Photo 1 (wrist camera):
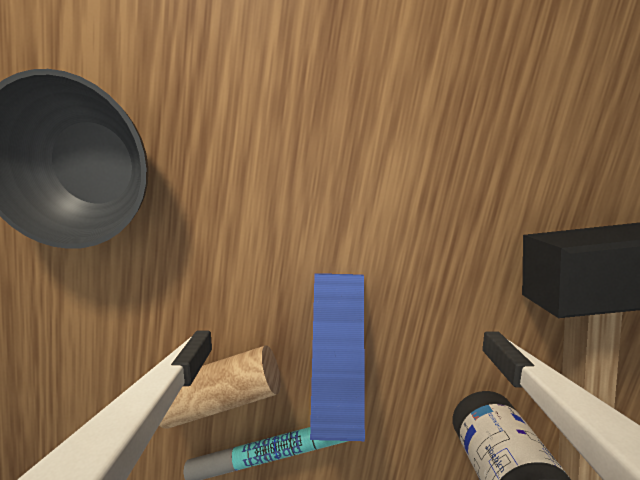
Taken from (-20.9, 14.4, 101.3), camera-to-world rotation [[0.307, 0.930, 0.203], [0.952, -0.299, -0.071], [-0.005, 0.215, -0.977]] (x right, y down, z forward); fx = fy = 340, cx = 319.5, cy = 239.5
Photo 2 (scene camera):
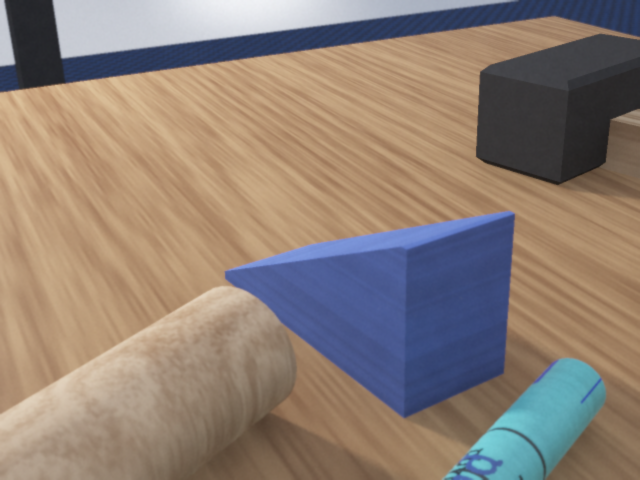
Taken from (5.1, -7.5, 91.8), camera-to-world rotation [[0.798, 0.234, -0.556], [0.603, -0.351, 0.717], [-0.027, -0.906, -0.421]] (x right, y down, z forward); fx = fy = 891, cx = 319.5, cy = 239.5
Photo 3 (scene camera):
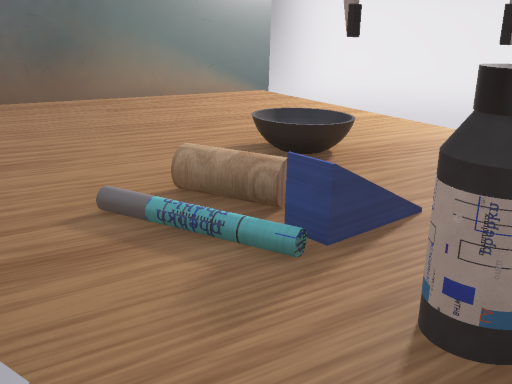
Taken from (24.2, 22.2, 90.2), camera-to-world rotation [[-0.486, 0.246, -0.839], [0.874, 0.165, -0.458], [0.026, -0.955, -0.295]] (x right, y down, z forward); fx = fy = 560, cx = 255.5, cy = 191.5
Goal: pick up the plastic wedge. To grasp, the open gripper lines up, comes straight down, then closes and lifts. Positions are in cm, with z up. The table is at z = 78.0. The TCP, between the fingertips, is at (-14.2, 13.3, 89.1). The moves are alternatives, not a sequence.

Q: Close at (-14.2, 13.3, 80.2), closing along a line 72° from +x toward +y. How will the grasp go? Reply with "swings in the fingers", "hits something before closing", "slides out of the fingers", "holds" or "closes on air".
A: closes on air

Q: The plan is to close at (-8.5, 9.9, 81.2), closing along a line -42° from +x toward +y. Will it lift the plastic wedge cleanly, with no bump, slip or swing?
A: No.

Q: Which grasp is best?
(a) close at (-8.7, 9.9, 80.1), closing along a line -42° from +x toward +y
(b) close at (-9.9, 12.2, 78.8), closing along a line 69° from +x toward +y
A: (b)
